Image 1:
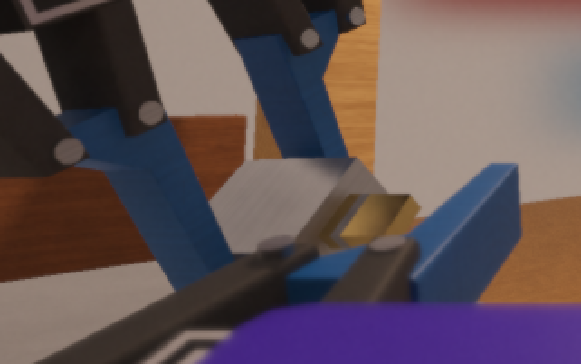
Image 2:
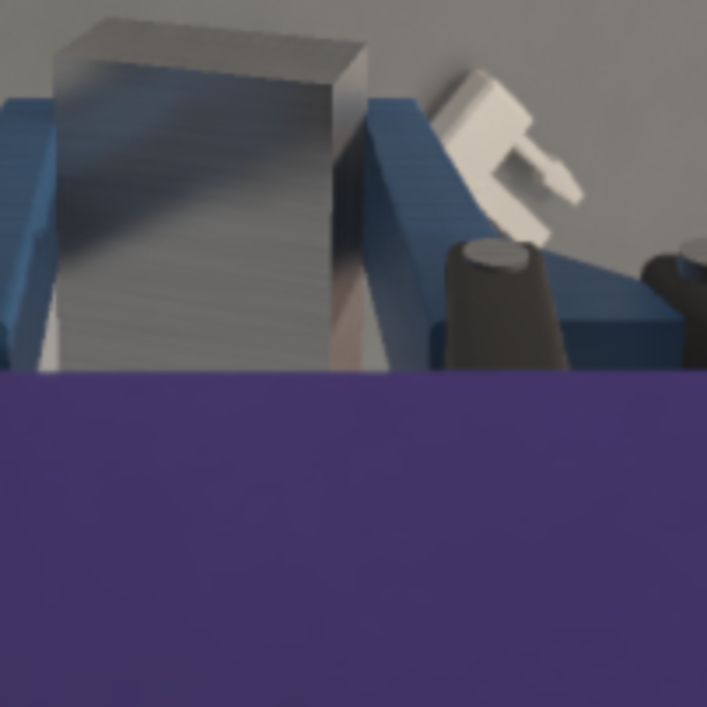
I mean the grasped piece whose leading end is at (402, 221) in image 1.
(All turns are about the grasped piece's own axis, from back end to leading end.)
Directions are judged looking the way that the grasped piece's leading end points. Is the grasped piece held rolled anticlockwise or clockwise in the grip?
clockwise

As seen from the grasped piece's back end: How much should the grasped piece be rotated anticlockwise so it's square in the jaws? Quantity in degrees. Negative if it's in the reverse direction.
19

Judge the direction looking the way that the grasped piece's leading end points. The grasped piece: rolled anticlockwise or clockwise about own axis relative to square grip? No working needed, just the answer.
clockwise

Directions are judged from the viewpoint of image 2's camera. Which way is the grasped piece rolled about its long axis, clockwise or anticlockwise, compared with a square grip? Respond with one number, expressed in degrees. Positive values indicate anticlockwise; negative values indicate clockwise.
-19
